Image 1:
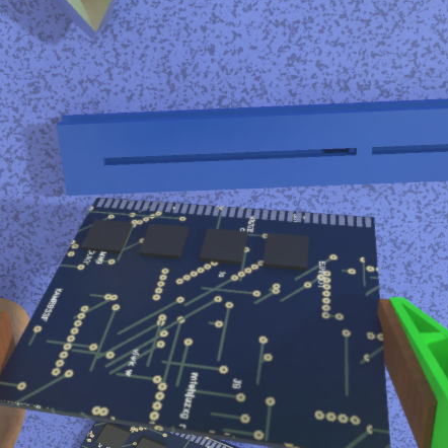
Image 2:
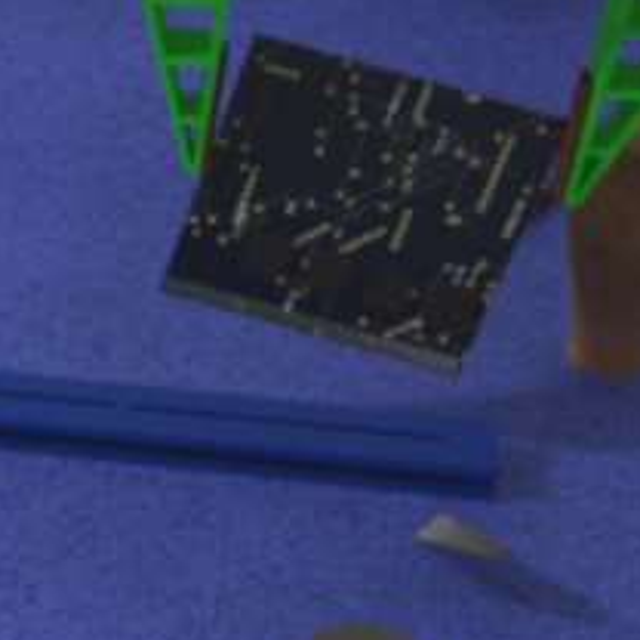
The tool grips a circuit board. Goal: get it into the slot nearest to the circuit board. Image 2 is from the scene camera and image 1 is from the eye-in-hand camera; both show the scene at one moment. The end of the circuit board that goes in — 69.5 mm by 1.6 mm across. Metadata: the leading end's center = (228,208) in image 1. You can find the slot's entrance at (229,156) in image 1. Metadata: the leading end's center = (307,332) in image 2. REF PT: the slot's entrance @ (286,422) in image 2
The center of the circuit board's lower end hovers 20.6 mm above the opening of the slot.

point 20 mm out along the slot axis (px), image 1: (232,188)
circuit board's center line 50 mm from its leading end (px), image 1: (187,381)
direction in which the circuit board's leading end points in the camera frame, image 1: [0.20, -0.56, 0.80]
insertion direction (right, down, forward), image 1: [0.02, -0.39, 0.92]
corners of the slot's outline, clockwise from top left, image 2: (135,404), (441,435), (441,440), (134,409)
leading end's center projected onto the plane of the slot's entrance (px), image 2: (291,411)
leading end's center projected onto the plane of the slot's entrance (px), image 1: (225,174)

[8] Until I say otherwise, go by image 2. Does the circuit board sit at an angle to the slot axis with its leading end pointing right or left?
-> left

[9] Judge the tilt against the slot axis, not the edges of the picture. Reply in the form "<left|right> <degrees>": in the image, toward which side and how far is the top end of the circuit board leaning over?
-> right 10

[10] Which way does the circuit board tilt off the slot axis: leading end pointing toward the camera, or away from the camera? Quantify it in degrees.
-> toward, 12°

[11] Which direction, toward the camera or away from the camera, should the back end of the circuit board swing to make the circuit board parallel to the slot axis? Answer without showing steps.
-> toward

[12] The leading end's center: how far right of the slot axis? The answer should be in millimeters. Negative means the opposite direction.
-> 1

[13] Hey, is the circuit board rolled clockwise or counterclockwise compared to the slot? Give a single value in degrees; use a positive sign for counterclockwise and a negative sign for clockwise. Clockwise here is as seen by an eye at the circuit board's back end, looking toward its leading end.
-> 0

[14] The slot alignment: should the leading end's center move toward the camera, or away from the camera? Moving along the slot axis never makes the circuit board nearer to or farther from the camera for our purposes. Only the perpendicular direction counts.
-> toward

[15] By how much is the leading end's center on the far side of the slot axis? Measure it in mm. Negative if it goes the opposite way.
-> 5

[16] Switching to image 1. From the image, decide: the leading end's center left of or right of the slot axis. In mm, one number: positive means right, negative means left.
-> -1

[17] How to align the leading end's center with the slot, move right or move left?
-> right

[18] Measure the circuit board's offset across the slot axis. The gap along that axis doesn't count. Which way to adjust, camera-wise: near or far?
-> Near.
